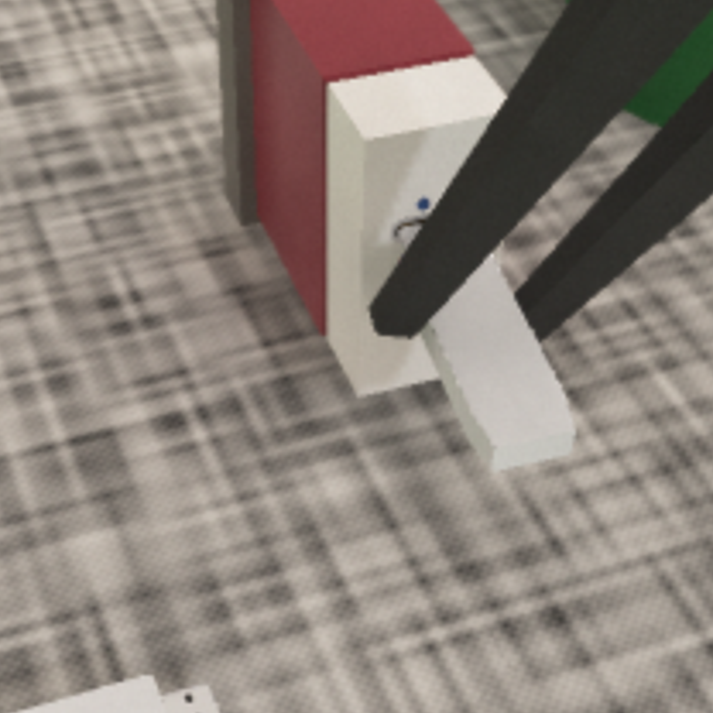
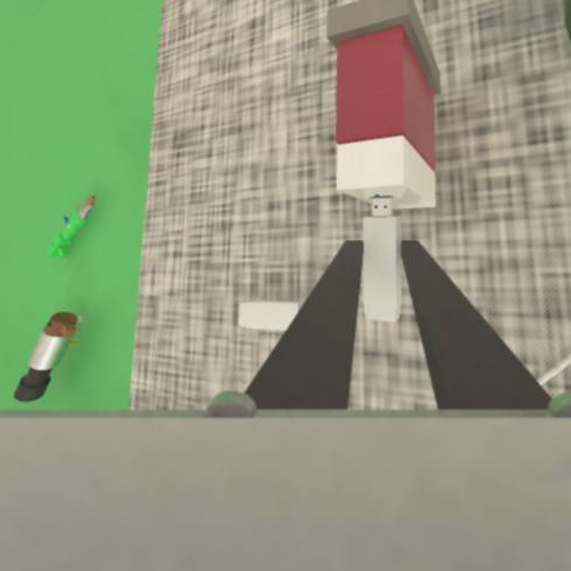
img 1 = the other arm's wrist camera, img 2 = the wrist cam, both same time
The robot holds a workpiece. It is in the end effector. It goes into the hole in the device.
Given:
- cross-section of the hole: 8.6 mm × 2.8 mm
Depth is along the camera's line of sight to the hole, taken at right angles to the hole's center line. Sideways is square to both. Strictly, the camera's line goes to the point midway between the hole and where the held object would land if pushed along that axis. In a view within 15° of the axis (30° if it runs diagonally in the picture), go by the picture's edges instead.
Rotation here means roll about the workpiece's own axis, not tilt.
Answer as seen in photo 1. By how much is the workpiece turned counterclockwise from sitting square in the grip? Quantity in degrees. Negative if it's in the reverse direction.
+23

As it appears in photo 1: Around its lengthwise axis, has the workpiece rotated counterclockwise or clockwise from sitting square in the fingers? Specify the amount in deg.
Counterclockwise, 23°
